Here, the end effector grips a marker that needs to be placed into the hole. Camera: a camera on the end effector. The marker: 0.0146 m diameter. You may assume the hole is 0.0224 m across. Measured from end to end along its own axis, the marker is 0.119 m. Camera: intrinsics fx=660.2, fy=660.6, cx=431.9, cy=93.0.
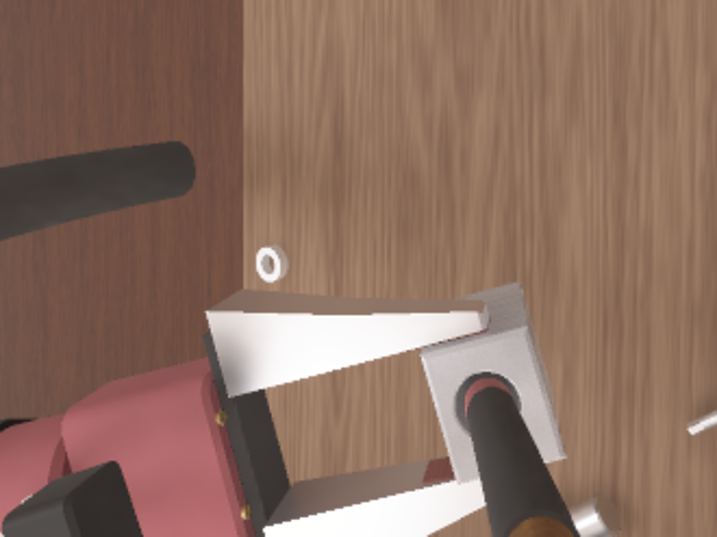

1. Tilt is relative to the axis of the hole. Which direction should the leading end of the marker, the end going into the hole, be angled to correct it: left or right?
right
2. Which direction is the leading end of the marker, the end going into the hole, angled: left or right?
left
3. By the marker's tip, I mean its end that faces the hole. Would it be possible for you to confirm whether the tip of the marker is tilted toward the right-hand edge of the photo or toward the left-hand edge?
It is tilted toward the left-hand edge.
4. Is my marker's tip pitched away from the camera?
Yes.
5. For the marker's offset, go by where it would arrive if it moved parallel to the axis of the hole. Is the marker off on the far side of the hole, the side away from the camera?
No
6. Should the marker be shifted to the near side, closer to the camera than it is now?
No
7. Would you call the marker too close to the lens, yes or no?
Yes
